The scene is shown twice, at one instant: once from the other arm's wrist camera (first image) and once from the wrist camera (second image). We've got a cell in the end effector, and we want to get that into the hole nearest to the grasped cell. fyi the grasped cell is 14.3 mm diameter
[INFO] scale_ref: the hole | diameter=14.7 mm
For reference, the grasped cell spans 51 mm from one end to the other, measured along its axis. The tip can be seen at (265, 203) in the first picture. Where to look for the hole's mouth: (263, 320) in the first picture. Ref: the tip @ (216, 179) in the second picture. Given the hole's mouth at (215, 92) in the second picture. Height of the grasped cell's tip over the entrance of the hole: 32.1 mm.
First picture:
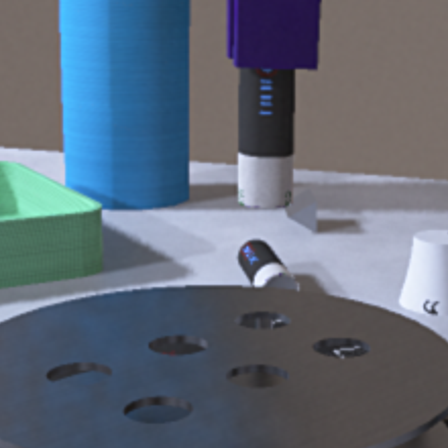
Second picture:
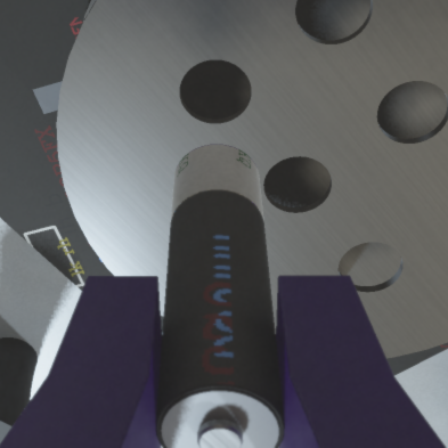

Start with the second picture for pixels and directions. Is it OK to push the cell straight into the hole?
Yes. It's lined up and straight, so slide it straight in.
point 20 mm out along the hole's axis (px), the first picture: (264, 248)
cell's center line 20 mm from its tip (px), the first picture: (266, 127)
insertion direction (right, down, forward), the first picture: [-0.04, 0.96, 0.27]
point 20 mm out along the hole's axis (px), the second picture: (216, 142)
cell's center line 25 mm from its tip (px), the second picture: (217, 279)
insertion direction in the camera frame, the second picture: [0.03, -0.47, 0.88]
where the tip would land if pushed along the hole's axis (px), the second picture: (215, 91)
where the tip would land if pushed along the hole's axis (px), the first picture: (263, 320)
